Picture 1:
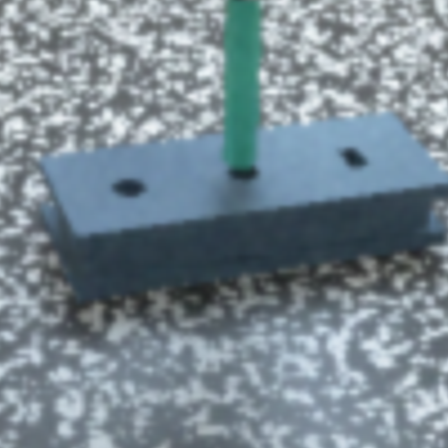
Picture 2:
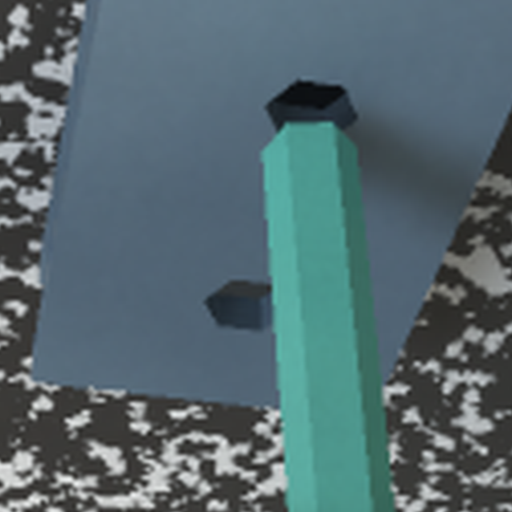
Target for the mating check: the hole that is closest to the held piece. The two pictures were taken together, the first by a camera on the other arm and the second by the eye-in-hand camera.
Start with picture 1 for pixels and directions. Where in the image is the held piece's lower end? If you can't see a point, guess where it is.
(240, 160)
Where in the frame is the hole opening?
(243, 172)
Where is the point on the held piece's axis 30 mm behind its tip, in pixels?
(243, 26)
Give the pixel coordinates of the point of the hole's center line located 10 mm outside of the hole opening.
(246, 128)
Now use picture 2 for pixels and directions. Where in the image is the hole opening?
(311, 112)
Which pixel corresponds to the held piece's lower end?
(309, 149)
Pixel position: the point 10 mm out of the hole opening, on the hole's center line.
(315, 211)
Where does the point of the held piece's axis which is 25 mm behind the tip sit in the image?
(335, 436)
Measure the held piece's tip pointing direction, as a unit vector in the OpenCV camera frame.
[-0.06, -0.89, 0.45]
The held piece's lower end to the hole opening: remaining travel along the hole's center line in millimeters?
3 mm
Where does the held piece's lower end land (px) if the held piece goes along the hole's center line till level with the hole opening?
(308, 120)
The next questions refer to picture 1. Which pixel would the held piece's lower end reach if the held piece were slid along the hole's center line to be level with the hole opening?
(239, 173)
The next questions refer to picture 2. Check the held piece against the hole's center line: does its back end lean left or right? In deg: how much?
Right, 3°
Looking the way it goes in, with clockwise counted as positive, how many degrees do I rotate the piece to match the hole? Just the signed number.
+13
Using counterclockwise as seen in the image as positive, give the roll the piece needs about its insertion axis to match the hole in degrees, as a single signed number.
-13
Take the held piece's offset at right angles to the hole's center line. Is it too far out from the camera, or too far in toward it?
Too far out from the camera, 1 mm.
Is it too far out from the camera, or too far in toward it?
Too far out from the camera, 1 mm.
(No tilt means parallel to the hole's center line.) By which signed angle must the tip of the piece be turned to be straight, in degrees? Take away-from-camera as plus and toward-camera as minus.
+4°
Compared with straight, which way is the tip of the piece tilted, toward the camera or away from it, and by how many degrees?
Toward the camera, 4°
